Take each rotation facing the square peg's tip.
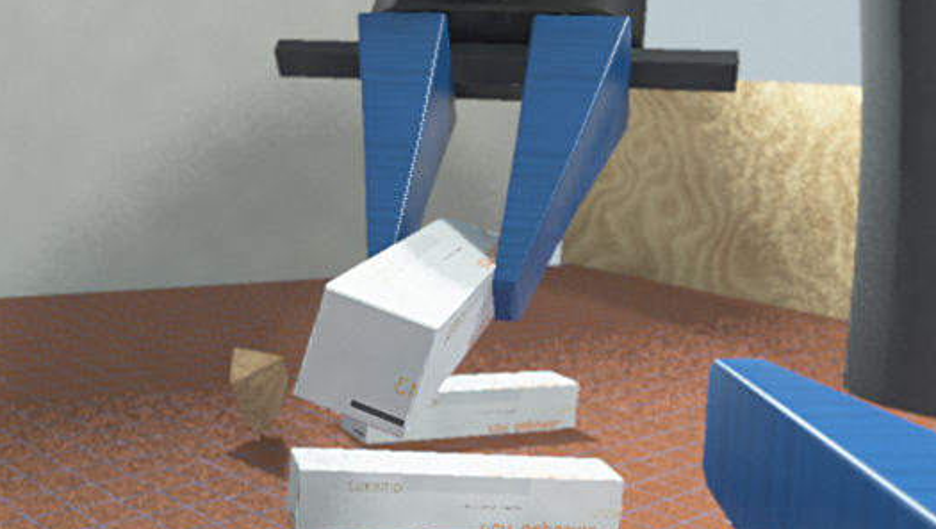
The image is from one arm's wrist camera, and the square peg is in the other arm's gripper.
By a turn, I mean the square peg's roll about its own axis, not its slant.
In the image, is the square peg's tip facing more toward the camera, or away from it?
toward
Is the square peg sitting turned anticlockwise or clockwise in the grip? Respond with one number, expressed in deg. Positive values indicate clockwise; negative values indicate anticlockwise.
15
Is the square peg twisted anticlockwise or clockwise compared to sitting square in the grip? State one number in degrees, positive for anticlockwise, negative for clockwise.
-15
